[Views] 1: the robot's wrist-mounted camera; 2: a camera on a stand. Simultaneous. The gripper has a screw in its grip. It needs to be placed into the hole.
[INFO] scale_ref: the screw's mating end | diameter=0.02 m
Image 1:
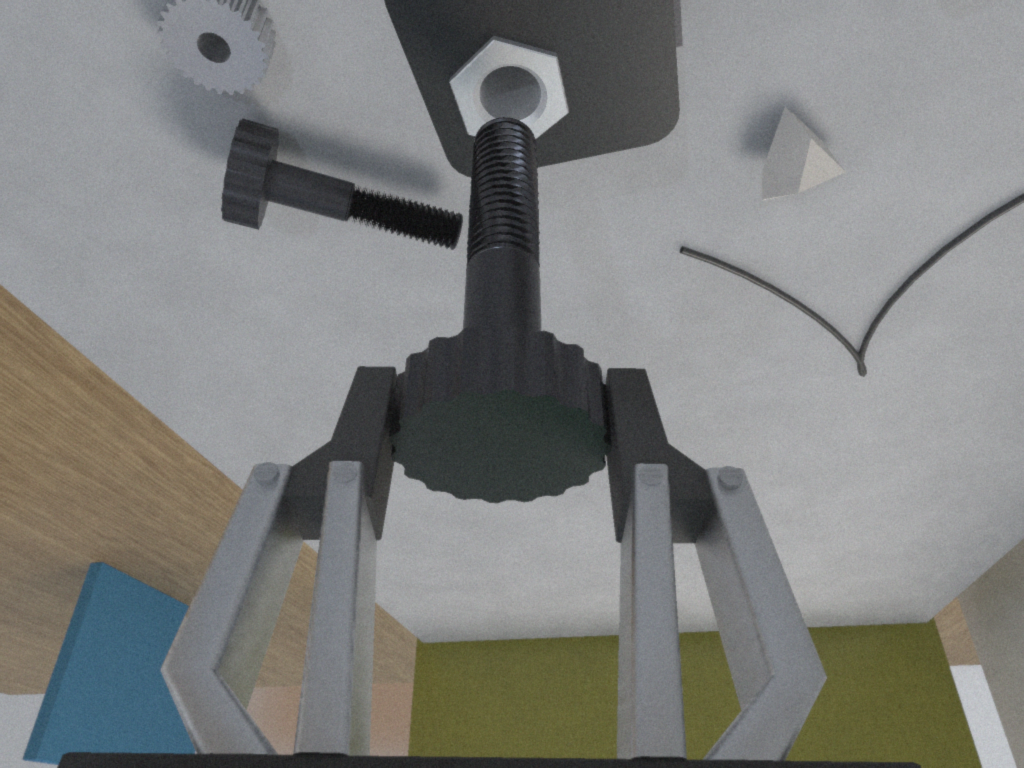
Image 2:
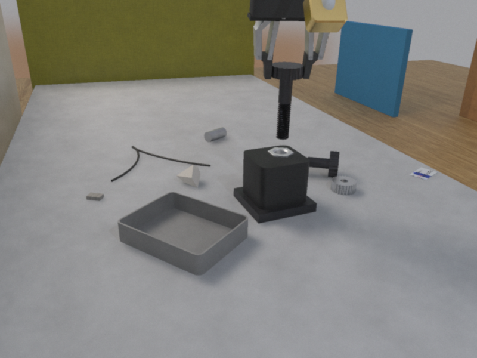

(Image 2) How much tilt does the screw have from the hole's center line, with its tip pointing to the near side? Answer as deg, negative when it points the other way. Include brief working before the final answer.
If it were straight, the screw would be seen about 71° from end-on
It's seen about 69° from end-on
Its tail end leans 71 - 69 = 2° to the near side, so its tip points to the far side
Answer: -2
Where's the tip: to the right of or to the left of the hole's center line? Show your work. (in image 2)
Tip at (282, 137), hole at (280, 151)
Gap along the axis ≈ 22.4 mm
Pushed straight in, it lands at (281, 151)
Its miss has a component of 0.8 px right
Scale that way ≈ 0.64 px/mm
Offset = 0.8 / 0.64 = 1.2 mm
Answer: right
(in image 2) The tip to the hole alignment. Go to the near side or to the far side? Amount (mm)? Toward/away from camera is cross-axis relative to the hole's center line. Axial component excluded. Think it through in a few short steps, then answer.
Image 2: tip at (282, 137), hole at (280, 151)
Image 1: tip at (505, 144), hole at (510, 98)
Let g be the gap along the axis, d the offset away from image 2's camera, and s the offset to the right in image 2
s ≈ 1.3 mm
In image 2 it looks 21.3 mm out along the axis: 0.94 g + 0.35 d = 21.3
In image 1 it looks 13.0 mm out along the axis: 0.56 g + 0.8 d - 0.21 s = 13.0
Solving: g = 22.3 mm, d = 1.0 mm
Answer: near side, 1.0 mm
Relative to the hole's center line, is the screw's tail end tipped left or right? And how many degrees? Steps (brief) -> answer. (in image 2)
Tip at (282, 137)
50 mm back along its center line: (284, 106)
If it were straight, that would be at (284, 105)
The difference has a component of 0.3 px right
At about 0.67 px/mm, that's 0.3 / 0.67 = 0.4 mm
Its tail end leans asin(0.4 / 50) = 0° that way
Answer: 0°
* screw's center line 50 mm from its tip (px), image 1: (503, 257)
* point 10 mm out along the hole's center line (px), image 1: (510, 117)
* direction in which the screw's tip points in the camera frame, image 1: [0.00, -0.81, 0.58]
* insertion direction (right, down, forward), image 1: [0.01, -0.83, 0.55]
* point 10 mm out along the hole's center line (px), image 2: (281, 145)
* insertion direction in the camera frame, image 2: [-0.02, 0.92, 0.40]
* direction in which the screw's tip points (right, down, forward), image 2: [-0.02, 0.90, 0.44]
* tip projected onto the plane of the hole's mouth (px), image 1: (505, 100)
